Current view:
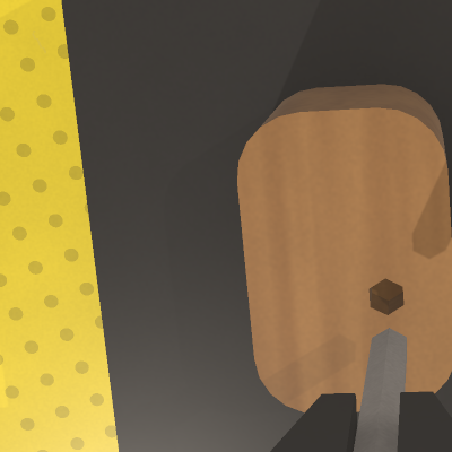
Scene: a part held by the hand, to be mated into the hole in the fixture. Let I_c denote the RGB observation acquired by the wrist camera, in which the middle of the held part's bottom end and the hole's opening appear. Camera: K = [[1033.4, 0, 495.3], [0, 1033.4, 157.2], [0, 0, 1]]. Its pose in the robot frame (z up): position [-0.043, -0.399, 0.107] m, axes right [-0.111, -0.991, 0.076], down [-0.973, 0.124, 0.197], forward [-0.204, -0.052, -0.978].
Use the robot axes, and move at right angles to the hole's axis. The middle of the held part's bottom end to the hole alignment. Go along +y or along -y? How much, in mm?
0 mm

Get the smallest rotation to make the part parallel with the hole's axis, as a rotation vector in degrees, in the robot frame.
[0, -3, 0]

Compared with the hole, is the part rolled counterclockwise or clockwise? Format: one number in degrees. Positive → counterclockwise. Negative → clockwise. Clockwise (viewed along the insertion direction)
-3

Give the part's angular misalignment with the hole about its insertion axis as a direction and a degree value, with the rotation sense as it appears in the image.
clockwise 3 deg

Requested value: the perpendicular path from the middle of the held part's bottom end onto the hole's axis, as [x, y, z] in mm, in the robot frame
[2.9, 0.3, 0.0]

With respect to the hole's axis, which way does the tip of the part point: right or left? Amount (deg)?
1 degree right

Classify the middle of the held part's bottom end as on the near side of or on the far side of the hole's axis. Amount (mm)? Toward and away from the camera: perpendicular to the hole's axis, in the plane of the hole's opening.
3 mm to the far side

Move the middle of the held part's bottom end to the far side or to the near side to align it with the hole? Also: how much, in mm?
3 mm to the near side

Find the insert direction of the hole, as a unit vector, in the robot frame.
[0.00, 0.00, -1.00]

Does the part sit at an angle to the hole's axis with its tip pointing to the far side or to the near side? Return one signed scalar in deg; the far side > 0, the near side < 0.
3

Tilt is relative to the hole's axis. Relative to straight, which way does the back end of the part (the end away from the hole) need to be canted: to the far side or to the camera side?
Far side
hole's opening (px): (386, 296)
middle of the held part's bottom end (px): (389, 346)
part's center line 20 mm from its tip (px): (383, 405)
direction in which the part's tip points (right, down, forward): [-0.07, -0.15, 0.99]
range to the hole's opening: 14.7 cm
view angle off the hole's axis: 19 degrees
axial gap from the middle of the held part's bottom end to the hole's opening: 11 mm
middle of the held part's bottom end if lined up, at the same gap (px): (384, 325)
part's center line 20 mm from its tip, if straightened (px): (385, 413)
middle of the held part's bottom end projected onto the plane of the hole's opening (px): (391, 315)
